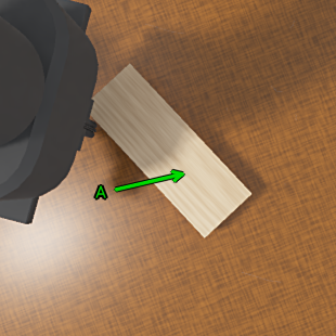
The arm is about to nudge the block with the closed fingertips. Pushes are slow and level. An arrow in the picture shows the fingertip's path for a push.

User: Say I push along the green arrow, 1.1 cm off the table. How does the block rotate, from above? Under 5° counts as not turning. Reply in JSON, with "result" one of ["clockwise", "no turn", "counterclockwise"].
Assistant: {"result": "counterclockwise"}
